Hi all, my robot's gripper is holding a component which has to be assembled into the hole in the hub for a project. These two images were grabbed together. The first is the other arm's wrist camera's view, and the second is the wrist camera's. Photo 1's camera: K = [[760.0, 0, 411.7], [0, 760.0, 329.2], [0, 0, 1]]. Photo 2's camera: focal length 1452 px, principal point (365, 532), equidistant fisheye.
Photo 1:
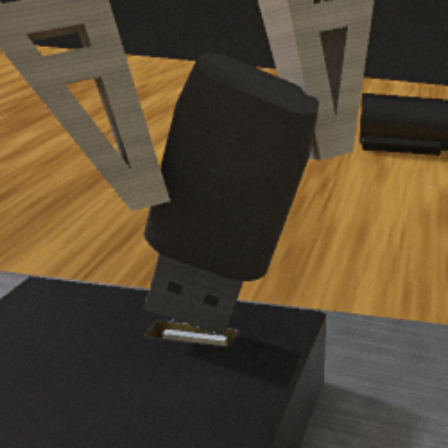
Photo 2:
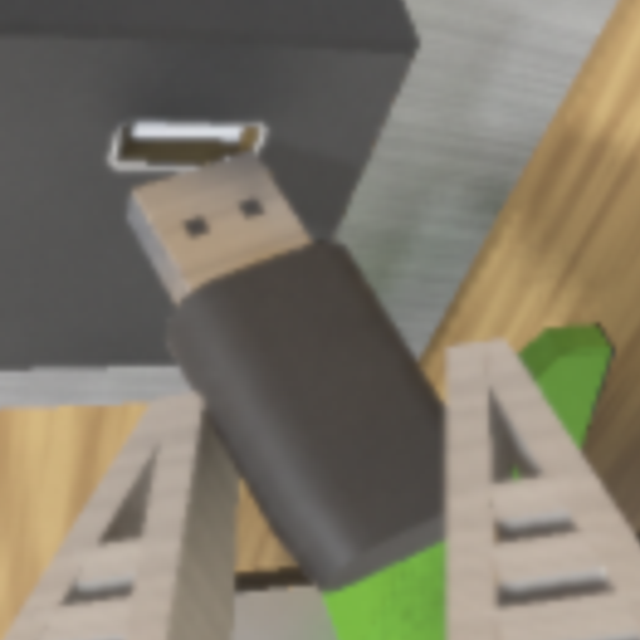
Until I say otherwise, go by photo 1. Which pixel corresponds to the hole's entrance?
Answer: (192, 333)

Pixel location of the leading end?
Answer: (187, 315)

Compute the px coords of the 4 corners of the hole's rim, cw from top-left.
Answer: (158, 320), (238, 330), (228, 346), (145, 336)

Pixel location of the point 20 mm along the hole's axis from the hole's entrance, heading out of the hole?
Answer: (185, 208)

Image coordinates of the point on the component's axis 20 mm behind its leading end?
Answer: (222, 203)

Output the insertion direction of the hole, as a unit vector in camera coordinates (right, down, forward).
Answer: [-0.09, 0.88, 0.48]

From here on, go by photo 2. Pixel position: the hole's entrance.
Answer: (187, 145)

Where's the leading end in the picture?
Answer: (190, 182)

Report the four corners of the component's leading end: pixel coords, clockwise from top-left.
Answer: (130, 188), (254, 147), (245, 176), (125, 217)

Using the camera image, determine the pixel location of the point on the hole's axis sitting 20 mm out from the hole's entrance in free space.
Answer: (229, 323)

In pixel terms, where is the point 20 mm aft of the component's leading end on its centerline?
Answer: (299, 366)

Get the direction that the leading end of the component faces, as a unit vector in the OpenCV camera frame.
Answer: [-0.49, -0.84, 0.22]

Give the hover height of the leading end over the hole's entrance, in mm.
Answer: 4

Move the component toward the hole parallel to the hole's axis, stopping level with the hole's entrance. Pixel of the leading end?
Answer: (183, 153)

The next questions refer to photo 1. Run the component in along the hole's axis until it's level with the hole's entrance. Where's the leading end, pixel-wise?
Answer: (189, 336)

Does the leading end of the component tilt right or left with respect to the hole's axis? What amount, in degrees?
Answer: 15° left

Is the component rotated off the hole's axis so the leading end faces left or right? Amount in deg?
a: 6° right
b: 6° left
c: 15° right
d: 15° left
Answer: d

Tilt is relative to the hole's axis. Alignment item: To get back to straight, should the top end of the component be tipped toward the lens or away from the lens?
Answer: The top end should be tipped 12° away from the lens.

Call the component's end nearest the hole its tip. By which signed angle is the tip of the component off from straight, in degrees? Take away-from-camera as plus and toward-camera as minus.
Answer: +12°

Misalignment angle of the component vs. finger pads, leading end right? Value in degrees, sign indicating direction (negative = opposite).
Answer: -24

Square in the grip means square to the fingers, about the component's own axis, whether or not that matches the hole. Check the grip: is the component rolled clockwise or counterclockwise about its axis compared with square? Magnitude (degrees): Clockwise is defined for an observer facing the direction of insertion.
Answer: 31° clockwise

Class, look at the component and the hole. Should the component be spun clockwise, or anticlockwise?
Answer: clockwise

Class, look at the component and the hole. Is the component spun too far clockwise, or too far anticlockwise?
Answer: anticlockwise
